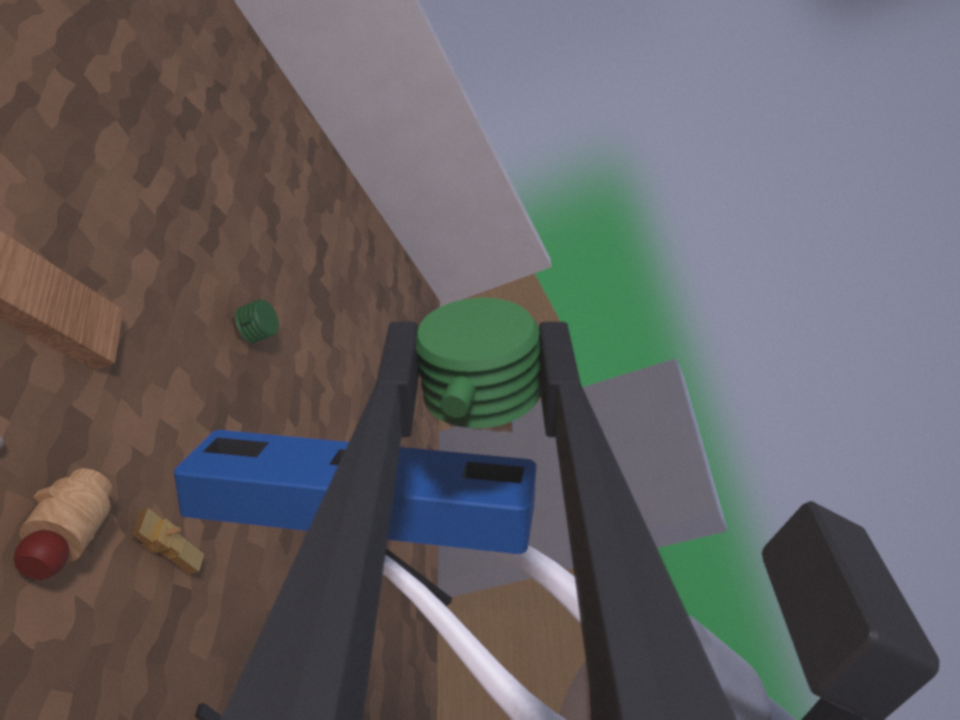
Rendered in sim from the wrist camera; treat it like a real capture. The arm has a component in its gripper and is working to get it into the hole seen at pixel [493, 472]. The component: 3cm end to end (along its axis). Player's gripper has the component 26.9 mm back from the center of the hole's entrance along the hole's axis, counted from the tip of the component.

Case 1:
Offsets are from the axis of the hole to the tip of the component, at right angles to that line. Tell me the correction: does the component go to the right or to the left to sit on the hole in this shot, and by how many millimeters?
To the right, 3 millimeters
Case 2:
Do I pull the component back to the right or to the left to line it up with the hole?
right
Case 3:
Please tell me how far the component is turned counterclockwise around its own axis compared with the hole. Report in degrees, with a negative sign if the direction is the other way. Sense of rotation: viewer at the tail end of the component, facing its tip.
-7
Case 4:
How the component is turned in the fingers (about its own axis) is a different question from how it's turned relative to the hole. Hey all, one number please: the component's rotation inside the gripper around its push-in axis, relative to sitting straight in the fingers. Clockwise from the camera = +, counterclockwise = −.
15°
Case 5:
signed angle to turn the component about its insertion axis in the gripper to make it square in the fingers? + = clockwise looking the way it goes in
-15°
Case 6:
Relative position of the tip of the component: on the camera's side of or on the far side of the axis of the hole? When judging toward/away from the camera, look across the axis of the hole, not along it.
camera's side
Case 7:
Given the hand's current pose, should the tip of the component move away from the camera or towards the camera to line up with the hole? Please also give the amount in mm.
away, 17 mm
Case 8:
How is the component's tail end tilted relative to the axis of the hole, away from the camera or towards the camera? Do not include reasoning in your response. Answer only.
towards
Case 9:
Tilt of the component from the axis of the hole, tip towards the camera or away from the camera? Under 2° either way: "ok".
away
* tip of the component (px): (485,419)
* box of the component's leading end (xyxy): [450, 405, 519, 433]
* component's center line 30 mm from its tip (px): (475,328)
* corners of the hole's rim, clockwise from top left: (466,461), (524,466), (521,483), (461,477)
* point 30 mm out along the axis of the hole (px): (496,384)
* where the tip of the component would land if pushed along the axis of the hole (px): (483,501)
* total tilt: 14°
